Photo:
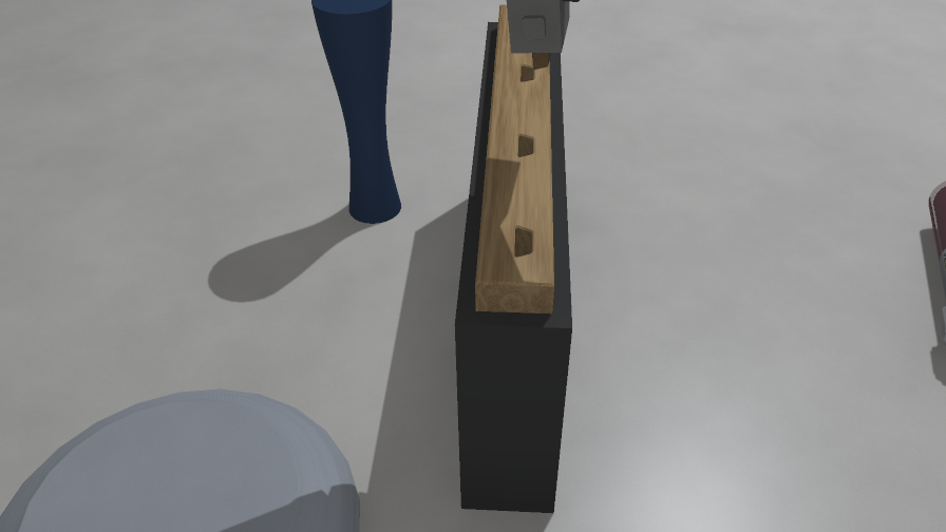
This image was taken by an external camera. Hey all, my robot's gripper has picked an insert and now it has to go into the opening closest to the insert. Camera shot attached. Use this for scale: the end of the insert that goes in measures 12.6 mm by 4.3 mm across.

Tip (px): (542, 60)
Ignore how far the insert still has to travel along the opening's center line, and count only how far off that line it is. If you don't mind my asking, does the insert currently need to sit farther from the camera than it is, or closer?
closer
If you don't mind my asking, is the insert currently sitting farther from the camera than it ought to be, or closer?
farther
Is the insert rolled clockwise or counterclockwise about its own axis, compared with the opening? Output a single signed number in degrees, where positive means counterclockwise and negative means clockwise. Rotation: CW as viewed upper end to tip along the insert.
-7
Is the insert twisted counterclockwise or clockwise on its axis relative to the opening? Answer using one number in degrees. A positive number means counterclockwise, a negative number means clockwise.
-7
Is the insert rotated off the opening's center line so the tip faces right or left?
Right
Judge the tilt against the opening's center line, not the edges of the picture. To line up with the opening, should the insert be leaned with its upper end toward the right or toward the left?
Its upper end should be leaned toward the right.
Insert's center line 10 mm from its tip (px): (540, 28)
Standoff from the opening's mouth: 28 mm
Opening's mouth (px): (525, 145)
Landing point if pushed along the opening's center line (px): (538, 141)
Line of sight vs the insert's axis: 63°
